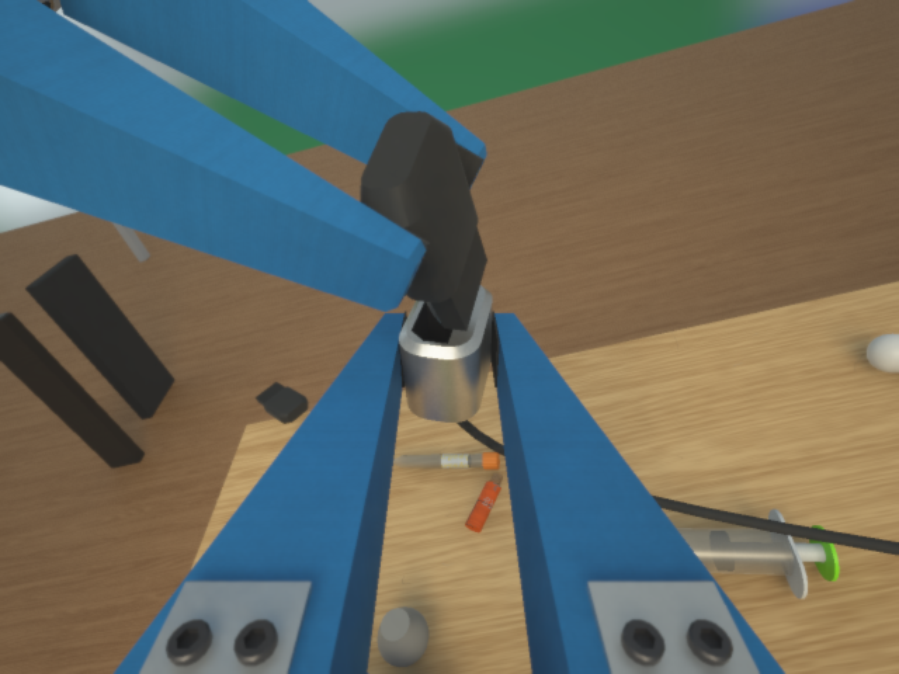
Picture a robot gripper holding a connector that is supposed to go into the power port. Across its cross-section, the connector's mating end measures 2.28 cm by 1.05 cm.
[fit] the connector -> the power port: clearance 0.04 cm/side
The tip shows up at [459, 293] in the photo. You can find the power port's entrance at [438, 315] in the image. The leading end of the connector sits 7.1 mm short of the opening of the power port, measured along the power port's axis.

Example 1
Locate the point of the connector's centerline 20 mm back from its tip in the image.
[439, 247]

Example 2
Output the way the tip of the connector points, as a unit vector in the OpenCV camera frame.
[0.26, 0.47, 0.85]

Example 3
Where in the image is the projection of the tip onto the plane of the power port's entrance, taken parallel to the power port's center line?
[460, 313]

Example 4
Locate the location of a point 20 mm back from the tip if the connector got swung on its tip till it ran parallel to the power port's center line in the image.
[457, 225]

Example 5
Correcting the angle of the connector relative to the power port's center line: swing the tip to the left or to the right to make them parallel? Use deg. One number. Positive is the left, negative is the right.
14

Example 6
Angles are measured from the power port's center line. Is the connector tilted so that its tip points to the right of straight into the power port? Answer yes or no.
yes

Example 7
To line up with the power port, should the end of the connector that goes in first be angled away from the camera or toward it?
toward

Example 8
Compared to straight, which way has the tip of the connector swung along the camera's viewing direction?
Away from the camera

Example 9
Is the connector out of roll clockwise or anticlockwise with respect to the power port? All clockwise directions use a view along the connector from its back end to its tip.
Clockwise

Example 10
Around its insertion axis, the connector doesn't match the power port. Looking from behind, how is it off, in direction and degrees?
Clockwise by 6°
